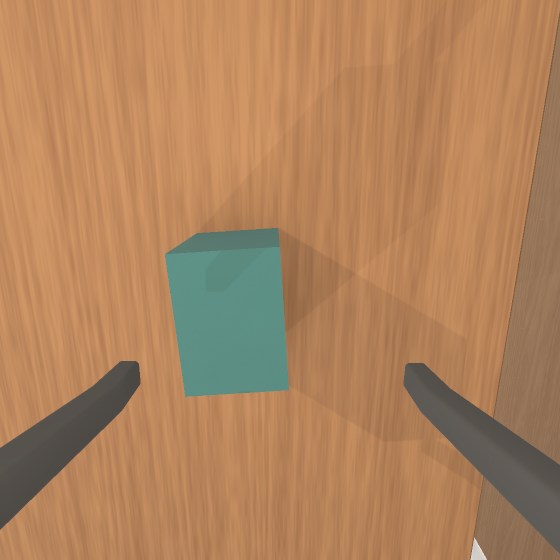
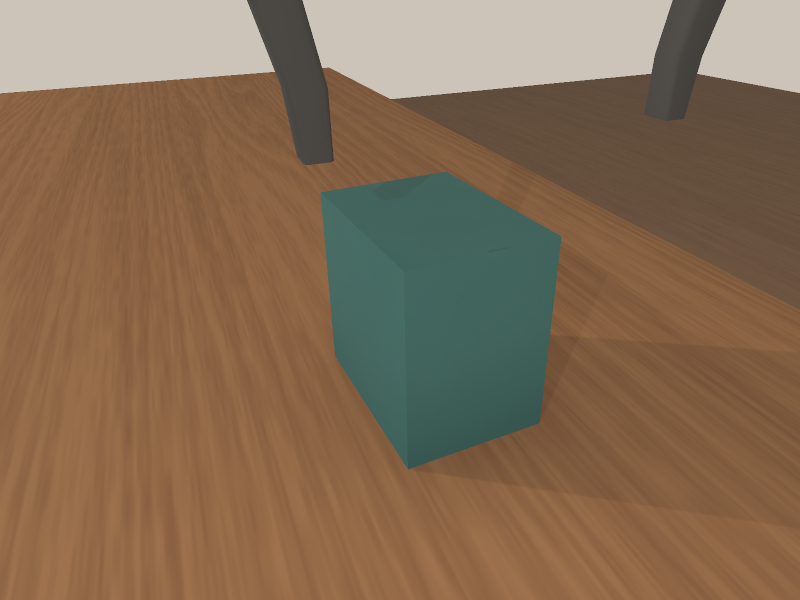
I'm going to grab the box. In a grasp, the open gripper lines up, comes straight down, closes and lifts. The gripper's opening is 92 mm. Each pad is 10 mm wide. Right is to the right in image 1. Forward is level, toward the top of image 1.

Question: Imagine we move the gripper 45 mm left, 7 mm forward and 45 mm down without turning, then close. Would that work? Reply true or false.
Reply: false
